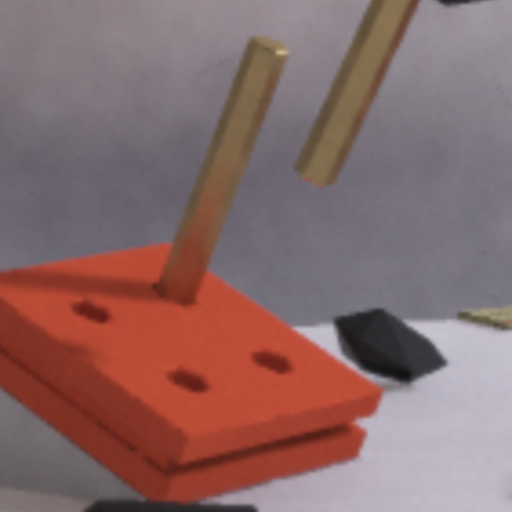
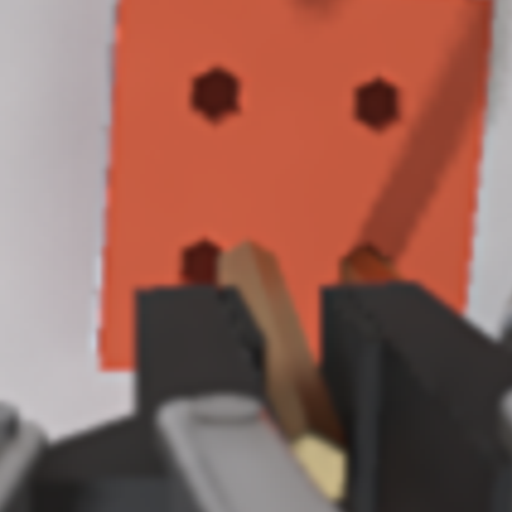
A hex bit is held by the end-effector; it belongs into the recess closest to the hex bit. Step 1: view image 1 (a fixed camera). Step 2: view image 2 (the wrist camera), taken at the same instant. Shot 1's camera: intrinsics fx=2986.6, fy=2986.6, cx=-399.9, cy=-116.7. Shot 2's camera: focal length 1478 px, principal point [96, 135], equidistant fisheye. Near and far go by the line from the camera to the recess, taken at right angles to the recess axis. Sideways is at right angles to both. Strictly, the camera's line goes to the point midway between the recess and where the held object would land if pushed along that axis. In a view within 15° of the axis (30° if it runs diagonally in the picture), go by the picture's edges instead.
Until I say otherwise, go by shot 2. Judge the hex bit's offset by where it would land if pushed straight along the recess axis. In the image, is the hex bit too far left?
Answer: No
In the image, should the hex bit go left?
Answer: Yes
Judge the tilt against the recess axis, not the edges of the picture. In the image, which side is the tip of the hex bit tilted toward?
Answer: Right
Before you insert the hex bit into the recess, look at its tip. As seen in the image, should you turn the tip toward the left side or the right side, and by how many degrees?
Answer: The left side, 3 degrees
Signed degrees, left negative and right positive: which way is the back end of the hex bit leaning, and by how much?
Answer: -3°
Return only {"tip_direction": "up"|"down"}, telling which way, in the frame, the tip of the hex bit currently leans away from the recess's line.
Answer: {"tip_direction": "up"}
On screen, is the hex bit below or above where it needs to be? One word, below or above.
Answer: above
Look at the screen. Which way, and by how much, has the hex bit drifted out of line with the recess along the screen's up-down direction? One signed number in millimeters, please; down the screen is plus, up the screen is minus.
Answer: -9 mm
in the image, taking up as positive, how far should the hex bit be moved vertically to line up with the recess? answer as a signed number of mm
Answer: -9 mm
